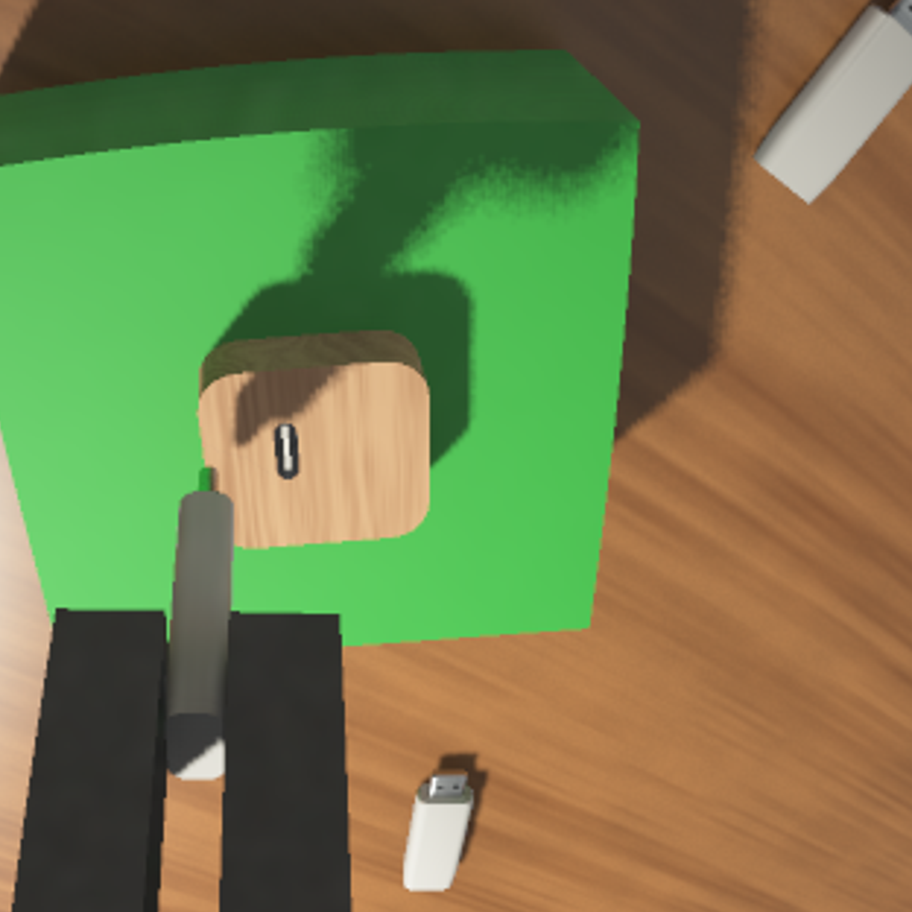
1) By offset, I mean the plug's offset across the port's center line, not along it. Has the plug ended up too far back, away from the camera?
Yes
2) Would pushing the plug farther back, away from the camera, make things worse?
Yes
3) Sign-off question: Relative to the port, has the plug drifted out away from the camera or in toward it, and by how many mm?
Out away from the camera, 0.9 mm
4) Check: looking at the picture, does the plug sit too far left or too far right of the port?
Too far left
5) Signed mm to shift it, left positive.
-10.2 mm
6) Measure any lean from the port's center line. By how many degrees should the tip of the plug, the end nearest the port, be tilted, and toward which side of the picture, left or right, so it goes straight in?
2° to the left
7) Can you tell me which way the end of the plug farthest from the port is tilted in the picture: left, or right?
Left
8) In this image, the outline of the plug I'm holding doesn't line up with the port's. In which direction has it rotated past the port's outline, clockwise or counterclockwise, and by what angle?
Clockwise, 6°.
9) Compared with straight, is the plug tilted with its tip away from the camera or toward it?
It's tilted with its tip toward the camera.
